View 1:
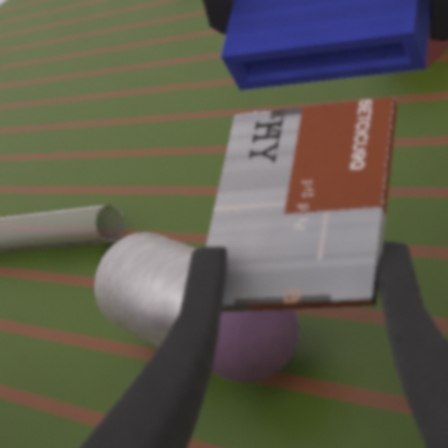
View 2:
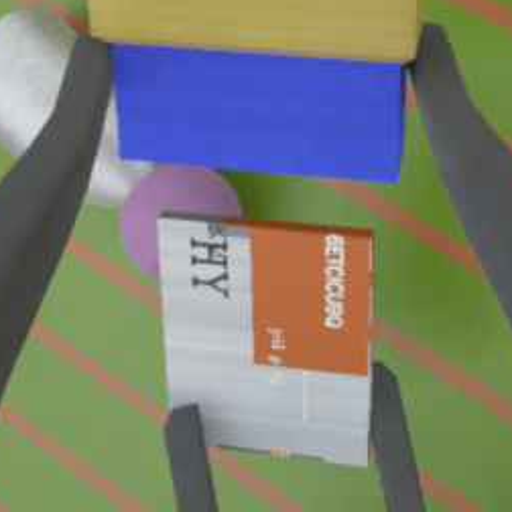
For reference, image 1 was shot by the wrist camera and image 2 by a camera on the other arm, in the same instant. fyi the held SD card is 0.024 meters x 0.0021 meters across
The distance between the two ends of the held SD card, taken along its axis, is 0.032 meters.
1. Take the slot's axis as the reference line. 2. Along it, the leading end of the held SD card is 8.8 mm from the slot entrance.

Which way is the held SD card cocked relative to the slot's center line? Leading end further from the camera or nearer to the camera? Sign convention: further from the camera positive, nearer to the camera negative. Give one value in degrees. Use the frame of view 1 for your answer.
0
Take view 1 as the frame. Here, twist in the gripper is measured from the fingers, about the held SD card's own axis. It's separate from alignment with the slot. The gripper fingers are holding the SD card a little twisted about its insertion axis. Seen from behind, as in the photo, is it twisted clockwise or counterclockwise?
Counterclockwise
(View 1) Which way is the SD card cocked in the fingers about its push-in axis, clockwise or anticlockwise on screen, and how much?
anticlockwise, 18°
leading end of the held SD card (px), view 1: (314, 109)
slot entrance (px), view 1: (322, 63)
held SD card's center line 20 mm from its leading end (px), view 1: (295, 226)
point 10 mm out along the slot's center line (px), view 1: (313, 115)
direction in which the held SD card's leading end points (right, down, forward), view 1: [0.11, -0.85, 0.52]
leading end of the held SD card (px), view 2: (265, 223)
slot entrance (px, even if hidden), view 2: (263, 153)
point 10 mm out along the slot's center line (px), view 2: (264, 232)
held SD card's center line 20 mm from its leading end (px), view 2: (268, 369)
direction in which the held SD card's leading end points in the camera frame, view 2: [0.00, -0.92, -0.39]
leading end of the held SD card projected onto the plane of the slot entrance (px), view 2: (263, 153)
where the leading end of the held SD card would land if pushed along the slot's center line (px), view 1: (322, 63)
